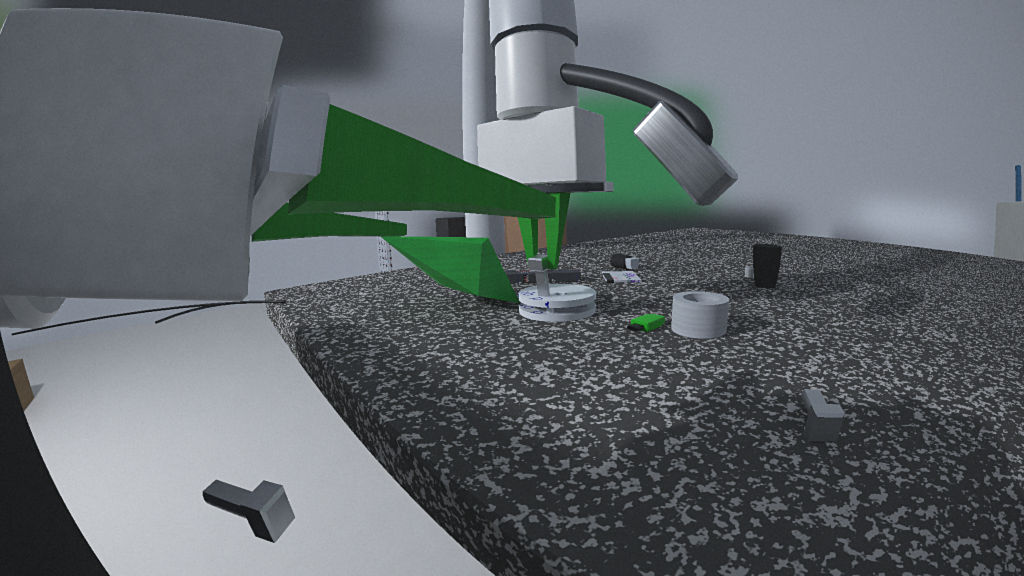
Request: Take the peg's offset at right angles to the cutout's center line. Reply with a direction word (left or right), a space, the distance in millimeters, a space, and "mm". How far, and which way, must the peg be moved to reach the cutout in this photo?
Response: right 11.0 mm

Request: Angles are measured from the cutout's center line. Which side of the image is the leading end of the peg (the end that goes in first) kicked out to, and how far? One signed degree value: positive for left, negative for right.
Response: -5°
